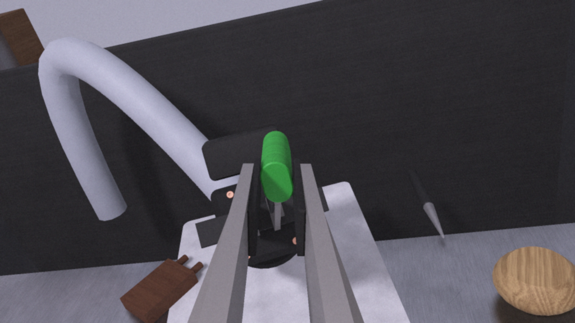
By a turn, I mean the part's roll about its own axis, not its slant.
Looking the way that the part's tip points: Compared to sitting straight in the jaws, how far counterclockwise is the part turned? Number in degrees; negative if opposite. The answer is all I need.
14
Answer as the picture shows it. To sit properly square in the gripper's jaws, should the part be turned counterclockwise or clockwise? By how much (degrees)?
14 degrees clockwise
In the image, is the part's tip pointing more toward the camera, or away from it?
away
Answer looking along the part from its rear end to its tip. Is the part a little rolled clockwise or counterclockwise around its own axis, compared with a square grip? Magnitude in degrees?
14 degrees counterclockwise
